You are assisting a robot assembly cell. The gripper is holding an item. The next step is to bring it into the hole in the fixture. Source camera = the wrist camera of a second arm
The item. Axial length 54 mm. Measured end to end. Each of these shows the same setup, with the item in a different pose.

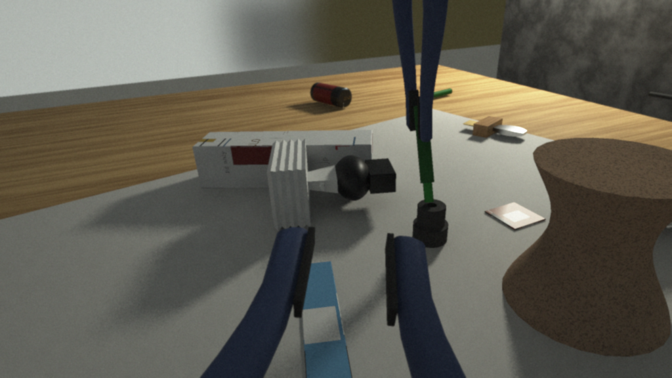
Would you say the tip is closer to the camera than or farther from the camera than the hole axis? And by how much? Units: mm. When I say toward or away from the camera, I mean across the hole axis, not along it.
Farther, 0.7 mm
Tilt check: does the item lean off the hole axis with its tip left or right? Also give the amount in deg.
Right, 9°
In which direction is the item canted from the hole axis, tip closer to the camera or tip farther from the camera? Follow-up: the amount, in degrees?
Closer, 22°
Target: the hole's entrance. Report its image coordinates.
(431, 205)
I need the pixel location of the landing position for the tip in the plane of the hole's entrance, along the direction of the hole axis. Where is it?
(429, 204)

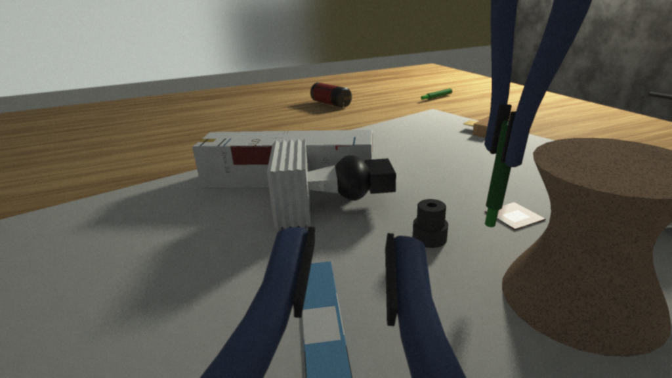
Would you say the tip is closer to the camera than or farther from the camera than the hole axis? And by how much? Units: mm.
Closer, 16.4 mm
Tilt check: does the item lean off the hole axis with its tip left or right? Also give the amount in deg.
Left, 3°
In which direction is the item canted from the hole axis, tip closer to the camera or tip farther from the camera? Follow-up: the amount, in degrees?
Farther, 2°
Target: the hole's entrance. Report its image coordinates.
(431, 205)
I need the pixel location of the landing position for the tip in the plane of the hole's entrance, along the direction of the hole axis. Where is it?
(489, 226)

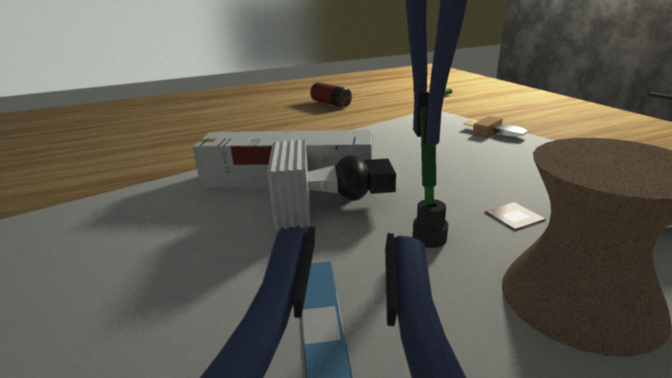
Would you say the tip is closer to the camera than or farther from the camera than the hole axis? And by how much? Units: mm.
Farther, 0.2 mm
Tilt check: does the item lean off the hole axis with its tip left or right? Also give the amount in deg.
Right, 4°
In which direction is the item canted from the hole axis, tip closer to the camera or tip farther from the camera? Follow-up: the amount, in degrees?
Closer, 1°
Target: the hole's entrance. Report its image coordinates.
(431, 205)
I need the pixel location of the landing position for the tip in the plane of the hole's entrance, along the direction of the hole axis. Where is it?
(429, 204)

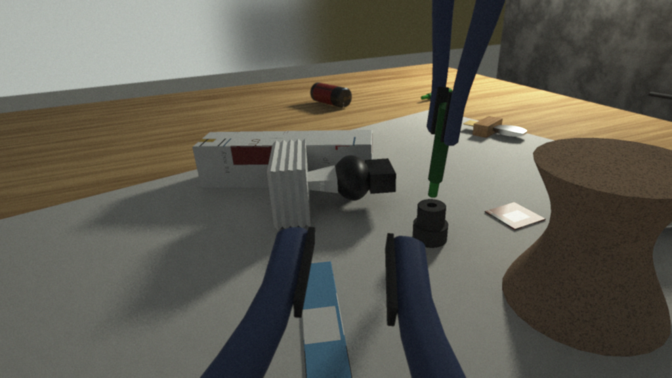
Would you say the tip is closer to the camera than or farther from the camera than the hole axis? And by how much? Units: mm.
Closer, 1.8 mm
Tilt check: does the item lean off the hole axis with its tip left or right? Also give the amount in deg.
Left, 4°
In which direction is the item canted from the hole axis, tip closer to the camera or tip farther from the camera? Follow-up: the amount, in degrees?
Farther, 12°
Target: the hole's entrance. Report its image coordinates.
(431, 205)
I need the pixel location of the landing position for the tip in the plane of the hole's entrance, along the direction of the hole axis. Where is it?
(431, 206)

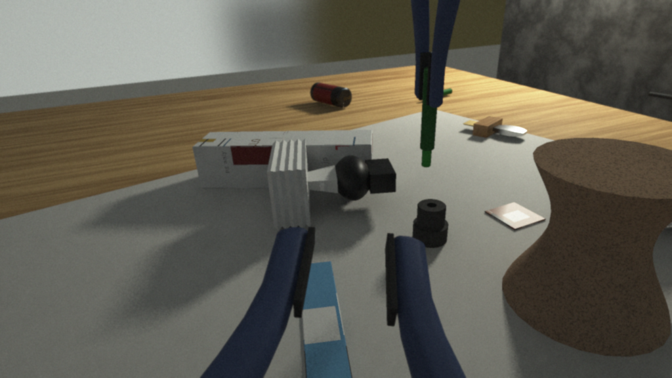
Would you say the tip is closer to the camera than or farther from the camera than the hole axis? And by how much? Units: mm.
Farther, 8.0 mm
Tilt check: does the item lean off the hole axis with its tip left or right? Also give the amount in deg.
0°
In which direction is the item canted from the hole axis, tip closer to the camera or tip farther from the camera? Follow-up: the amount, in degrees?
Farther, 7°
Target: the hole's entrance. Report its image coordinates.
(431, 205)
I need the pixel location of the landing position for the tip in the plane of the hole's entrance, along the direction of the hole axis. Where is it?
(424, 198)
